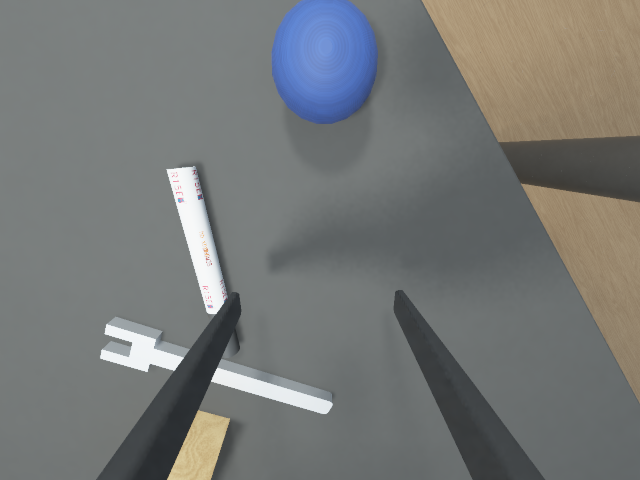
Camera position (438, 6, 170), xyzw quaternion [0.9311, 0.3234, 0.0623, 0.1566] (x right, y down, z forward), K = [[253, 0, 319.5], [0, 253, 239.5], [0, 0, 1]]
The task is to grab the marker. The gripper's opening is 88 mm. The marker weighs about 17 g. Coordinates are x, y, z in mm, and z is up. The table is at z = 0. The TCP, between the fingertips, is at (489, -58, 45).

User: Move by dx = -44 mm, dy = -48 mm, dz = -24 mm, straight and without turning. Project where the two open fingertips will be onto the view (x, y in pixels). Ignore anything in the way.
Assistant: (155, 296) and (287, 294)

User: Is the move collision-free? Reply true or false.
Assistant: true
